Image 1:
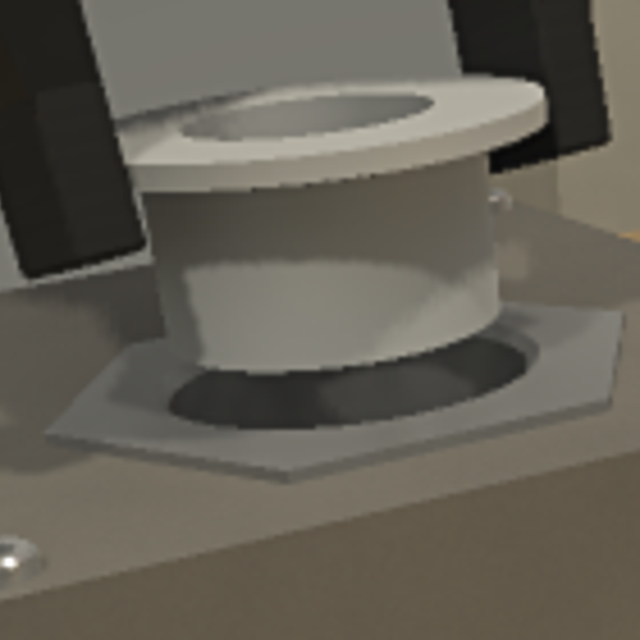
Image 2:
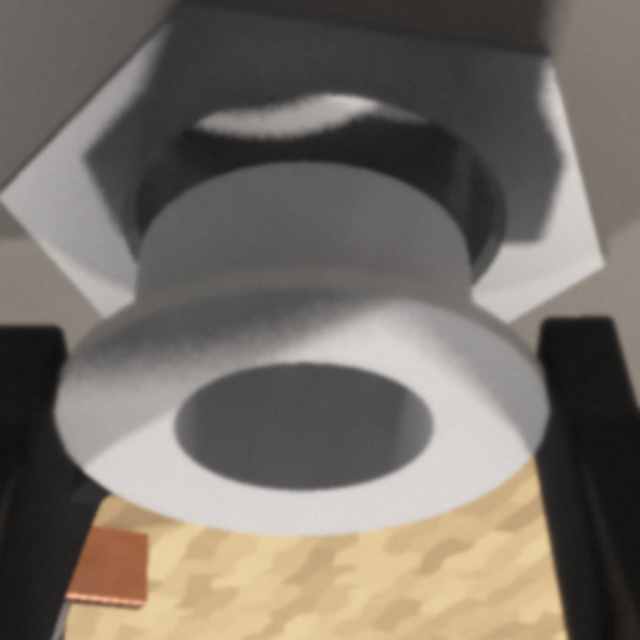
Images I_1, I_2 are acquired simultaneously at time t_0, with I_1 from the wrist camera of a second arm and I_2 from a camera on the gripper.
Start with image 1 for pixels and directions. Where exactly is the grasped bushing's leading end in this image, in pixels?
(334, 323)
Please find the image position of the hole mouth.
(347, 369)
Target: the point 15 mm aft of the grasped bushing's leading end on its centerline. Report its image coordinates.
(311, 150)
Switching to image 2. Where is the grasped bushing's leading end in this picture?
(305, 273)
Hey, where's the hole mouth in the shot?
(316, 233)
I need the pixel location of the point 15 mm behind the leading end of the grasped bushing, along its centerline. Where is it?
(304, 405)
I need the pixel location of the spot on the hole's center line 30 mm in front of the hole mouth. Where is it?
(317, 507)
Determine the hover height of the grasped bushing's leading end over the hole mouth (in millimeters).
5 mm
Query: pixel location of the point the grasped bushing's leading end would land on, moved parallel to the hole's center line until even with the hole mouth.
(305, 237)
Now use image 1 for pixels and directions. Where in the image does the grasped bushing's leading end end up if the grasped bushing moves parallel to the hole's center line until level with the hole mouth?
(341, 372)
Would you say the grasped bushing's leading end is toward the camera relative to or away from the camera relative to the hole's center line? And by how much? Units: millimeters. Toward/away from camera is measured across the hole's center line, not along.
toward, 1 mm
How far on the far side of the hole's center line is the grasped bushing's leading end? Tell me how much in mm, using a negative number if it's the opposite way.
-1
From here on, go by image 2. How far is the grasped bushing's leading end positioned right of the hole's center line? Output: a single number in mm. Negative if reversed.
-1
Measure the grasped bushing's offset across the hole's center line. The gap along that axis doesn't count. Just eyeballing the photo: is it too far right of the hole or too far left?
It's too far left.
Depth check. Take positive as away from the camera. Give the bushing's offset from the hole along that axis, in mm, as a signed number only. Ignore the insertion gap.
+1
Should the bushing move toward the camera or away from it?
toward
